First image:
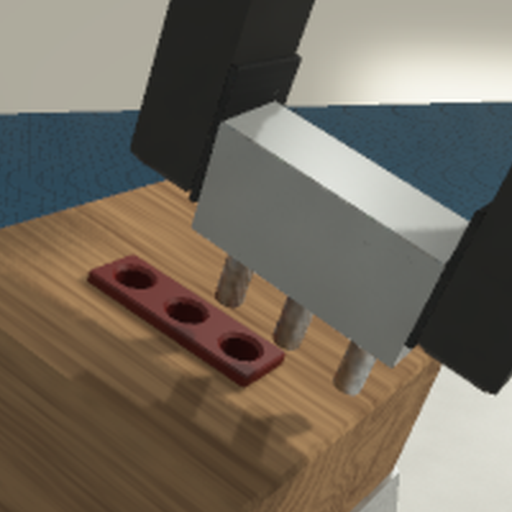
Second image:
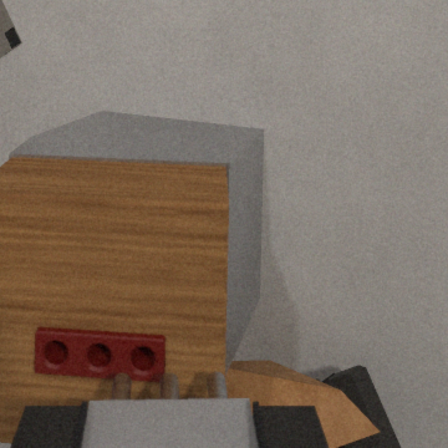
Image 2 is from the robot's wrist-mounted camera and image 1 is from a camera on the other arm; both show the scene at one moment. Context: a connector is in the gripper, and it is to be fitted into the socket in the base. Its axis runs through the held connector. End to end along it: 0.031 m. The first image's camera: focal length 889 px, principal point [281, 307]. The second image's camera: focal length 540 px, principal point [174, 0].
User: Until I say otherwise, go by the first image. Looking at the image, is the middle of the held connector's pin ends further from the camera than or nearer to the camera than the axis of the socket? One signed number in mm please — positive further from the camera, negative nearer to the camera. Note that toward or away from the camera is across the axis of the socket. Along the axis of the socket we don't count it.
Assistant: -9.7
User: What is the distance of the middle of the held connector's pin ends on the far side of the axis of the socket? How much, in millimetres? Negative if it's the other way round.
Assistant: -9.7
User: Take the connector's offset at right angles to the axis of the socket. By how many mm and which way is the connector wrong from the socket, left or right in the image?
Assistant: 17.1 mm right
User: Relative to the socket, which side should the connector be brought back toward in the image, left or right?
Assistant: Left
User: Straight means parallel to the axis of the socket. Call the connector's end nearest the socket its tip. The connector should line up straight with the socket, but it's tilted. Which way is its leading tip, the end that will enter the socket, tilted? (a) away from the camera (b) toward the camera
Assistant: a
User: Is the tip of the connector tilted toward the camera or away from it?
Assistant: away
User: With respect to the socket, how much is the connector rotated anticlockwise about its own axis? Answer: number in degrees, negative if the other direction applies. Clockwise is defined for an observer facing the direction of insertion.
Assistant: 1
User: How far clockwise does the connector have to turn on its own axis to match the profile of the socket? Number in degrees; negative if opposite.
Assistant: 1
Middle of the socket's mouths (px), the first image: [186, 310]
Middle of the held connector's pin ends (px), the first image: [286, 339]
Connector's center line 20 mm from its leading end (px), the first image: [326, 241]
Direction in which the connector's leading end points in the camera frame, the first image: [-0.28, 0.74, 0.62]
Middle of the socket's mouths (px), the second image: [98, 357]
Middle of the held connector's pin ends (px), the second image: [169, 380]
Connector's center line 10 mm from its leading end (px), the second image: [169, 414]
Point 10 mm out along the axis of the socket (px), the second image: [90, 383]
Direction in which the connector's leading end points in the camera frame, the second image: [-0.01, -0.10, 0.99]
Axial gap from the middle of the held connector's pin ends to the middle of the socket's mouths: 6.4 mm
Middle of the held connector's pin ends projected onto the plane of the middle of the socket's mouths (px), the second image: [171, 364]
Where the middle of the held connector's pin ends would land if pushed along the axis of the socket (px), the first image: [275, 371]
